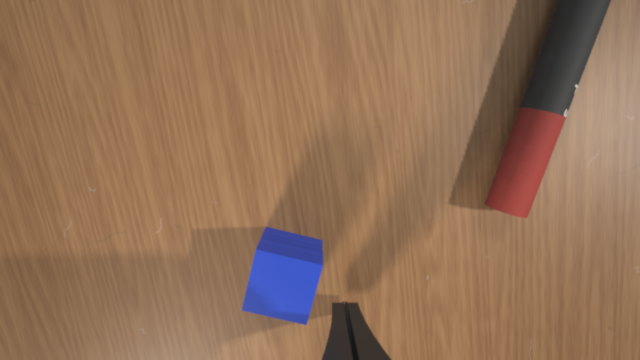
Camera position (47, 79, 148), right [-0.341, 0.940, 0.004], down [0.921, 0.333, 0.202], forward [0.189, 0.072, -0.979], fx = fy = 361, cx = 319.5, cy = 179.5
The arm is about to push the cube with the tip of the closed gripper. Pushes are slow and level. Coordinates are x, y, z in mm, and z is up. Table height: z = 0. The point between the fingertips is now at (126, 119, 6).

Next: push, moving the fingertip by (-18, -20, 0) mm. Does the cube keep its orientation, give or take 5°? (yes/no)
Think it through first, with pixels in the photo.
The push goes from (344, 310) to (315, 259).
In the photo, it goes mostly up.
The center of mass is at (284, 272). Projected to the push's height, it's at (286, 265).
The push's line passes right of the center of mass.
Pushing up, right of the center of mass, turns it counterclockwise.
Answer: no

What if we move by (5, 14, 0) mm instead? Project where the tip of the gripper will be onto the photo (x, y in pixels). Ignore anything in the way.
(370, 329)

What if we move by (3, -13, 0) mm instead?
(315, 307)

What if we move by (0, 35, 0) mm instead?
(419, 334)
